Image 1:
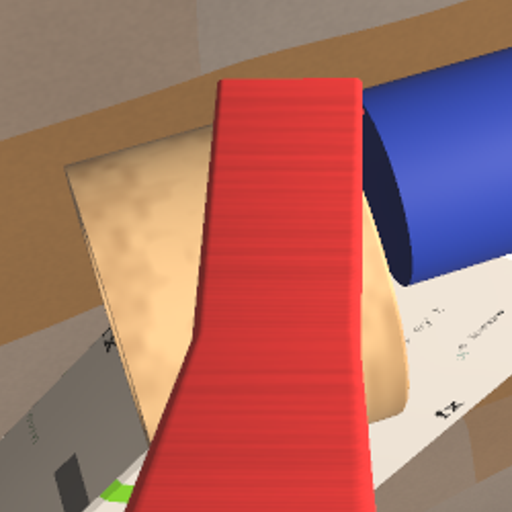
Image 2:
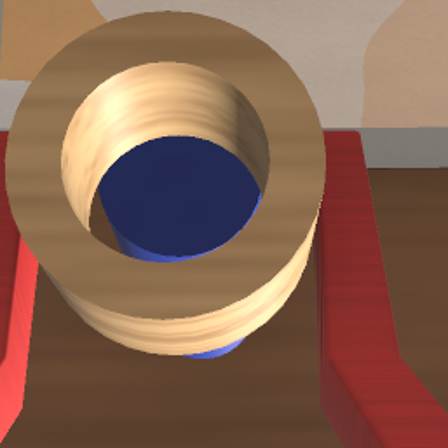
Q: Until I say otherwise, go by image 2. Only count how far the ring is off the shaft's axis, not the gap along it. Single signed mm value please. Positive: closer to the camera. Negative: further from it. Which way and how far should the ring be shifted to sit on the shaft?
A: -5
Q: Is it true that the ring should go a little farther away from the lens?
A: Yes
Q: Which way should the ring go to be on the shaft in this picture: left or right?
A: right
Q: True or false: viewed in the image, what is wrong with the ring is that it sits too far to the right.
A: False
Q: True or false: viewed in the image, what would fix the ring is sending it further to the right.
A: True
